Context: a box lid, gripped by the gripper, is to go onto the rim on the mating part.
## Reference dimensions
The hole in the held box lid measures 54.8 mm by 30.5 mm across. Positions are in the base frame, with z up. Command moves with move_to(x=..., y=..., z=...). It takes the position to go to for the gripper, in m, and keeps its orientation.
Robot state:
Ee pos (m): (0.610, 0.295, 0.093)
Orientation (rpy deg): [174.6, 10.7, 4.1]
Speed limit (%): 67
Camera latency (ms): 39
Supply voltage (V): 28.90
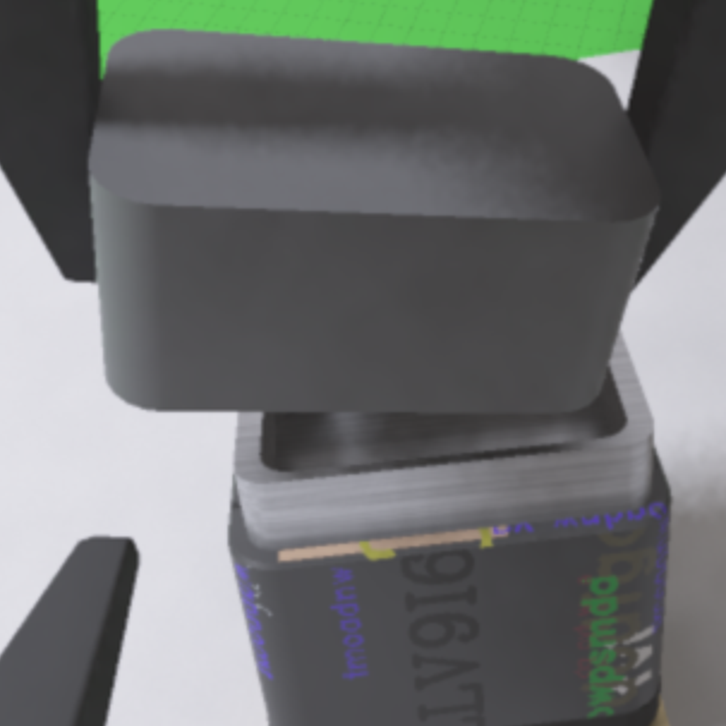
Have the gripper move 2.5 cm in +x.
move_to(x=0.635, y=0.295, z=0.093)
